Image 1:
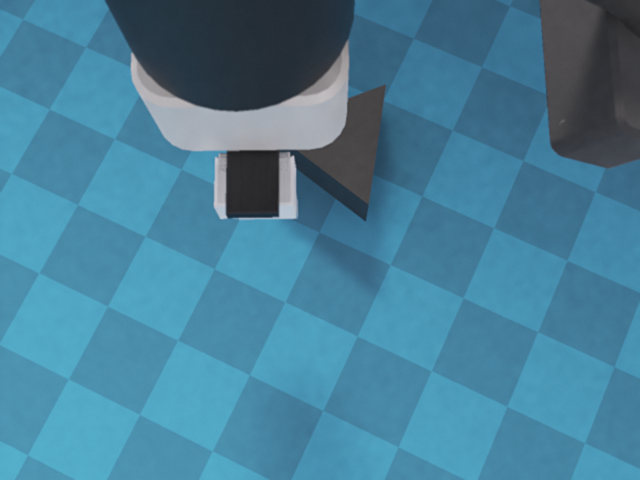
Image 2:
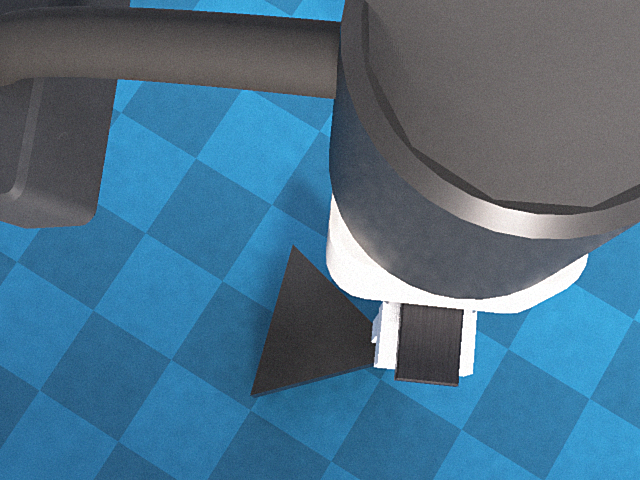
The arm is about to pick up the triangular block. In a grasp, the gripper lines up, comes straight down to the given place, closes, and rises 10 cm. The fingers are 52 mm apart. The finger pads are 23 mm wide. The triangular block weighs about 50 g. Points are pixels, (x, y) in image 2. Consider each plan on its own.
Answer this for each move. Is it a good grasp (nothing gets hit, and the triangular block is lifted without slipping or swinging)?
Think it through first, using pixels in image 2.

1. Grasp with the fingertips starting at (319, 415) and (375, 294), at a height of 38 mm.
Way in: clear.
Between the pads: nothing. They close 6 mm short of it.
Answer: No

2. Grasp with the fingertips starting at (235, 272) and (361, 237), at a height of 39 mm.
Way in: clear.
Between the pads: nothing. They close 7 mm short of it.
Answer: No
